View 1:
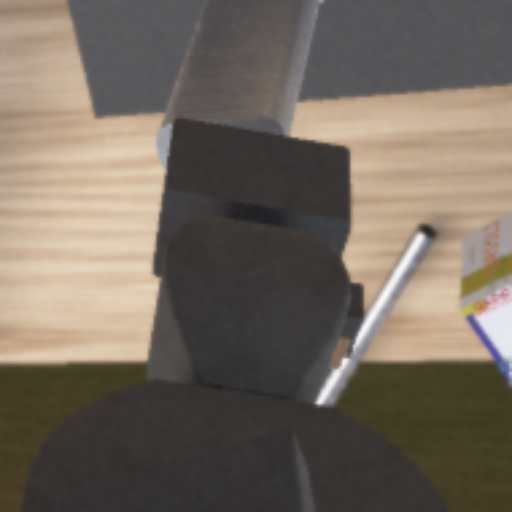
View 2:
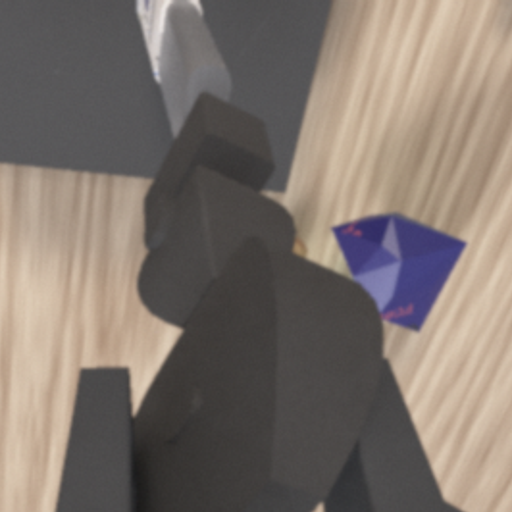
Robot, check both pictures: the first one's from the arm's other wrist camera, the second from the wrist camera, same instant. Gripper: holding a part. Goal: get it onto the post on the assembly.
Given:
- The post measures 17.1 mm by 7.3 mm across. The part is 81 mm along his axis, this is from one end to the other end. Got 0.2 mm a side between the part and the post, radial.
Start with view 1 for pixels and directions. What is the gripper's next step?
Tilt the part's back end 6 deg left, pivoting on its leading end. Turn it 18 deg counterclockwise, as seen from its back end. Shift the part 5.0 mm left and 1.6 mm farther from the camera. Then guide it straight on.

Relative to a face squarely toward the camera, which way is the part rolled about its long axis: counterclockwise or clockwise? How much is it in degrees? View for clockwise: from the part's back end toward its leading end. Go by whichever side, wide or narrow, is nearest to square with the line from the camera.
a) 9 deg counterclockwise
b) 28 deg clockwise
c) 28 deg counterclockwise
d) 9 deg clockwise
d

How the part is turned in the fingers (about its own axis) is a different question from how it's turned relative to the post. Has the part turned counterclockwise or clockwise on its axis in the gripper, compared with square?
Clockwise
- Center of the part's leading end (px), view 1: [253, 175]
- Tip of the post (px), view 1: [220, 146]
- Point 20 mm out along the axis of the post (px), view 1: [194, 238]
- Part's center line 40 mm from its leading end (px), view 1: [240, 401]
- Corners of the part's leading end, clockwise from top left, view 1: [173, 115], [351, 145], [326, 230], [160, 202]
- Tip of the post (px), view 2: [204, 117]
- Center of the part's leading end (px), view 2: [202, 162]
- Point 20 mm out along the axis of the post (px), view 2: [220, 163]
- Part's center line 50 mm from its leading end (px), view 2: [225, 350]
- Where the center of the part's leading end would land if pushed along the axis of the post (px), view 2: [197, 147]
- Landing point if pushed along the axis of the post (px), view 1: [260, 145]

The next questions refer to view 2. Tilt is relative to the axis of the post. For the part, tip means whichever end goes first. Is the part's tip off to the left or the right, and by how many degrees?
The right, 5°

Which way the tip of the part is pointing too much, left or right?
It points too much to the right.
